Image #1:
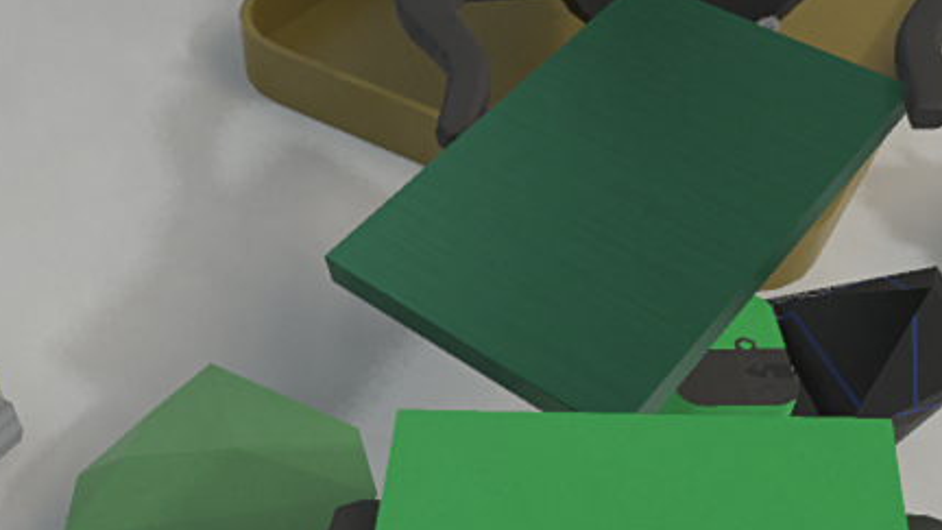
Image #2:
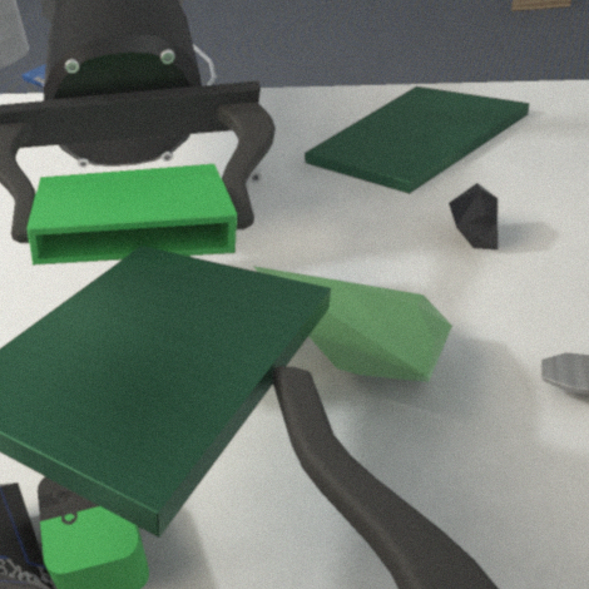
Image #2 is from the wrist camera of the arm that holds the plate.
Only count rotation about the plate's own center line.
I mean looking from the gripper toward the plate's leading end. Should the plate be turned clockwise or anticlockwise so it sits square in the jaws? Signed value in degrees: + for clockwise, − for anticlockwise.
+4.5

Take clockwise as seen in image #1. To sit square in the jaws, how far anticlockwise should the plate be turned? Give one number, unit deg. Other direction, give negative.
+4.5

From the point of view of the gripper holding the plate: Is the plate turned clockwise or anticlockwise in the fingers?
anticlockwise

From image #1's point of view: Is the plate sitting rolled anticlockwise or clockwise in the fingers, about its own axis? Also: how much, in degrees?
clockwise, 4.5 degrees
